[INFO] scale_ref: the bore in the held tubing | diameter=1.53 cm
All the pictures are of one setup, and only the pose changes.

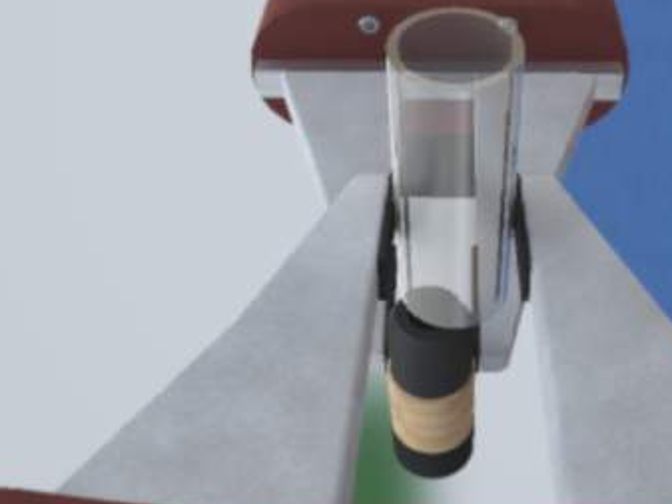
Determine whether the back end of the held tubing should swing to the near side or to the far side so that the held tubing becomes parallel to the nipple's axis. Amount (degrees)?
0 degrees

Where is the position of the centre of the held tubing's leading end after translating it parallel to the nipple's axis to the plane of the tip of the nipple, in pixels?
(454, 303)

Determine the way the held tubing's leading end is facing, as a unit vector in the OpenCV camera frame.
[-0.02, 0.79, 0.61]

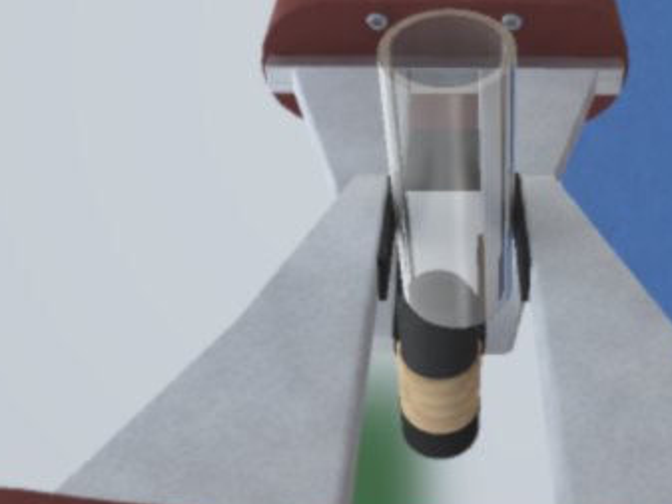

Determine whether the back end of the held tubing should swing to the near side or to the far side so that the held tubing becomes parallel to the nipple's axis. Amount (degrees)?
1 degree to the far side

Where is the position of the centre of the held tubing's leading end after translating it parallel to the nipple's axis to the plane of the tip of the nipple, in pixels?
(457, 314)

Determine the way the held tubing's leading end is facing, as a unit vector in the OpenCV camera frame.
[0.02, 0.78, 0.62]

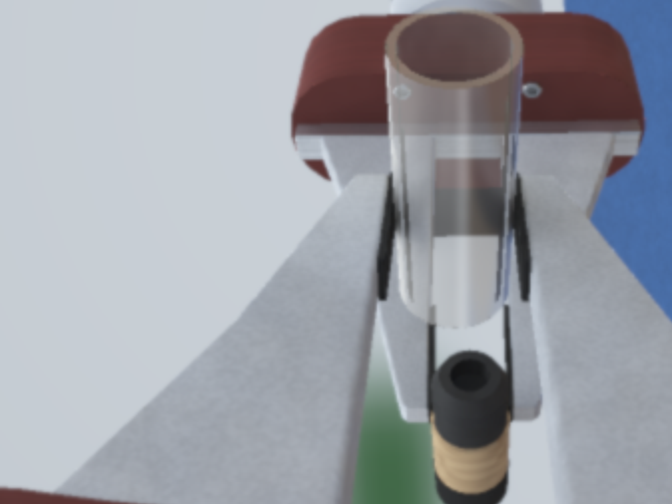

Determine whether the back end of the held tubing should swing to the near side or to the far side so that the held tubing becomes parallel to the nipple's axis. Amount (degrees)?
0 degrees

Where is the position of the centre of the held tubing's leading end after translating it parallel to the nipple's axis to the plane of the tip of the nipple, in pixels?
(457, 378)

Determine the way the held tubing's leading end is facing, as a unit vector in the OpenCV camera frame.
[-0.01, 0.79, 0.61]

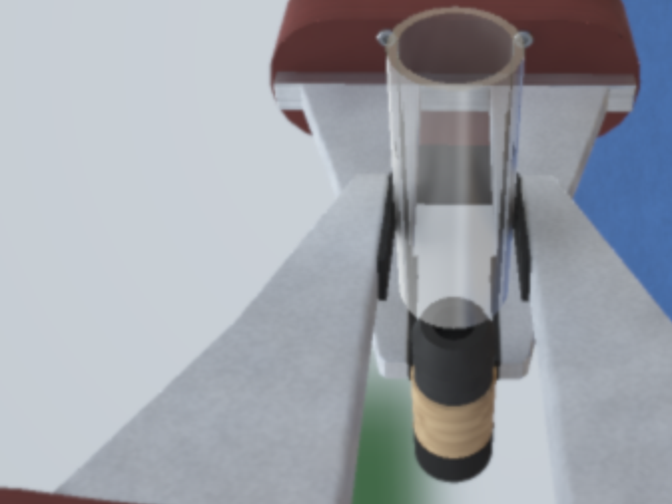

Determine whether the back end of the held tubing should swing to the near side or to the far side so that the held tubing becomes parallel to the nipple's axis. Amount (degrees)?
0 degrees

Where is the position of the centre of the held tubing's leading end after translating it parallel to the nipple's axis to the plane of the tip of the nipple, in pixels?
(453, 322)

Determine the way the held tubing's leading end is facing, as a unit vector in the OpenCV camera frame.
[-0.02, 0.79, 0.61]

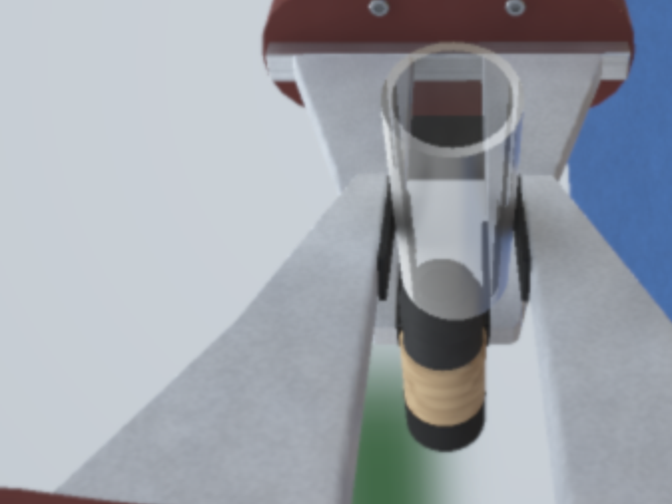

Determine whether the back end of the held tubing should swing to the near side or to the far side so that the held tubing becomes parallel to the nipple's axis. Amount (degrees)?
13 degrees to the far side

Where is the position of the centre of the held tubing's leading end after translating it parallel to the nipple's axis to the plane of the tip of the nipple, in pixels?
(455, 283)

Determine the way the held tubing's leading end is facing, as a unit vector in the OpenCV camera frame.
[-0.01, 0.63, 0.78]

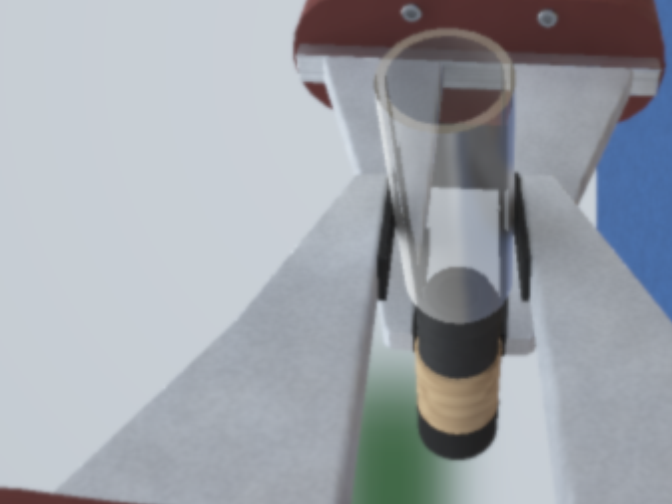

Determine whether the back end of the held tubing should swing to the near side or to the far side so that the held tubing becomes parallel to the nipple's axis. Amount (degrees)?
9 degrees to the far side

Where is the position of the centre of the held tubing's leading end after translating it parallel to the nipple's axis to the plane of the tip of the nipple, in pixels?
(459, 292)

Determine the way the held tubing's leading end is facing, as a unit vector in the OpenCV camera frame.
[0.03, 0.69, 0.72]
